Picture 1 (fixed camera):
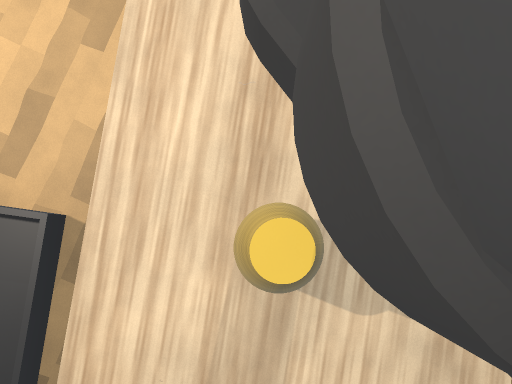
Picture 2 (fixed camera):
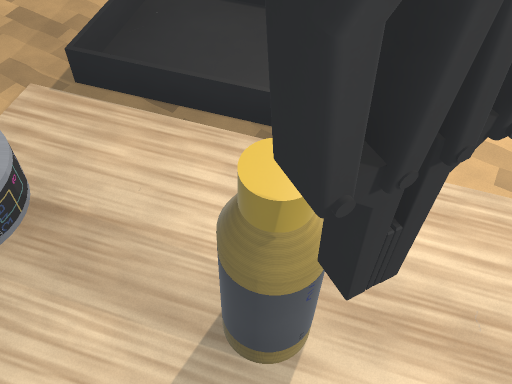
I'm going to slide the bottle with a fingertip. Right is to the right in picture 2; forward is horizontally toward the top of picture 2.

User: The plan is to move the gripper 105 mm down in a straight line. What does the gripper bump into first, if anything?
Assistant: Nothing
